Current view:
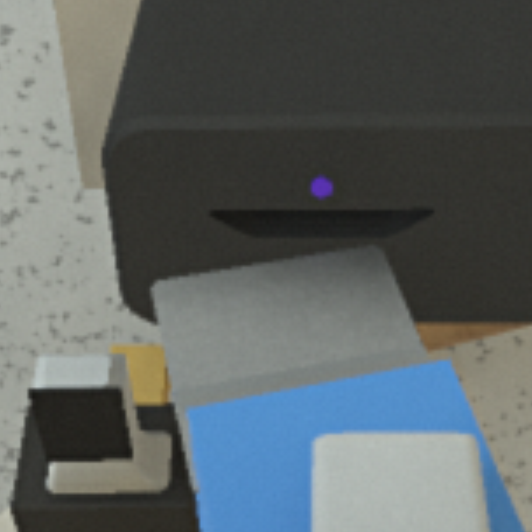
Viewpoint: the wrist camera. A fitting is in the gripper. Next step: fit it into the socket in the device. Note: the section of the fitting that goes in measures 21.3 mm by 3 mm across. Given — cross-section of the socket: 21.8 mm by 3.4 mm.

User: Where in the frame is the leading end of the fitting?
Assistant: [267, 273]
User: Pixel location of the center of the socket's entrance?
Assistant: [321, 224]
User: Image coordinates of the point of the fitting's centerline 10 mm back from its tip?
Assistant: [291, 351]
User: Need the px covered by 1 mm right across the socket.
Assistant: 10.3
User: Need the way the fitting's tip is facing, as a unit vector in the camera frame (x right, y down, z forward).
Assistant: [-0.25, -0.63, 0.73]
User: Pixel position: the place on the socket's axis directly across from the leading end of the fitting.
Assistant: [321, 277]
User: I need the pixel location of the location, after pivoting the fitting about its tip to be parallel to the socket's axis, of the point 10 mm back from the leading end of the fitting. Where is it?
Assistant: [263, 348]
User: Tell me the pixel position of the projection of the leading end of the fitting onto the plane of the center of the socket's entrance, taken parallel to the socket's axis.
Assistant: [270, 220]
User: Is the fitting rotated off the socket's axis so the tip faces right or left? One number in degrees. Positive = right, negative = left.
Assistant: -14
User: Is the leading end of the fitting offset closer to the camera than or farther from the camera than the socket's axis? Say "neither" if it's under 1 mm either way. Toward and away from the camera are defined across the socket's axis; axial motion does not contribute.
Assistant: neither
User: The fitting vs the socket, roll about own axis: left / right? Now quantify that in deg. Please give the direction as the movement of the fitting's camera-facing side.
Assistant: 0°
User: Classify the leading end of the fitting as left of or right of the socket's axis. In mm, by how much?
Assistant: 5 mm left
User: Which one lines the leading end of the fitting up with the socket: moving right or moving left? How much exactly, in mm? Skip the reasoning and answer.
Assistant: 5 mm right
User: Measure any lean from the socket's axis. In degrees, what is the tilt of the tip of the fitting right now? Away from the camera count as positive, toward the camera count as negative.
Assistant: -4°
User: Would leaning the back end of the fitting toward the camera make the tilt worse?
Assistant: No
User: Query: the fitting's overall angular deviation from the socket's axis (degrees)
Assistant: 15
